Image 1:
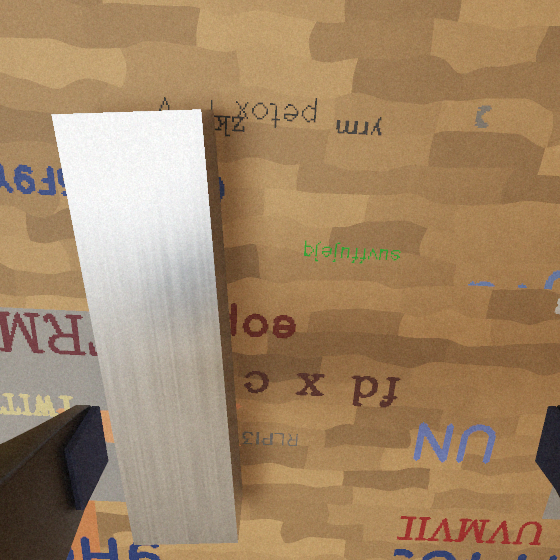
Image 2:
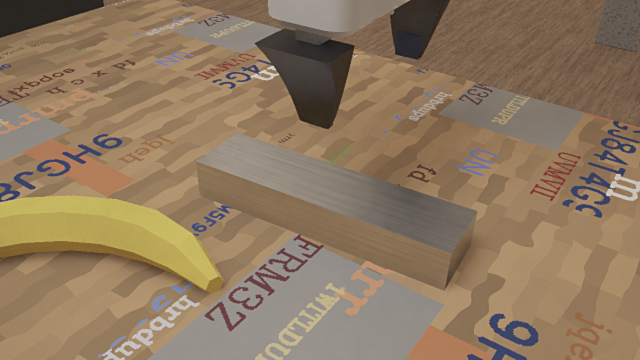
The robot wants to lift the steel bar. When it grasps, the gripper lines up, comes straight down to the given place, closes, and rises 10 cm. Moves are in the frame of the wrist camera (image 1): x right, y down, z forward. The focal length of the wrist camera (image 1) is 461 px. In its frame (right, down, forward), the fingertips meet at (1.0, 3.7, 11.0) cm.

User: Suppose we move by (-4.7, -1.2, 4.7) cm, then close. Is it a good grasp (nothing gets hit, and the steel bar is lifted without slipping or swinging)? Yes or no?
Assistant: Yes

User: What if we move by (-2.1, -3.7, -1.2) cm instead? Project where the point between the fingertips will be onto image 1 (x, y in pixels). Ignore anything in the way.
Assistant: (228, 276)
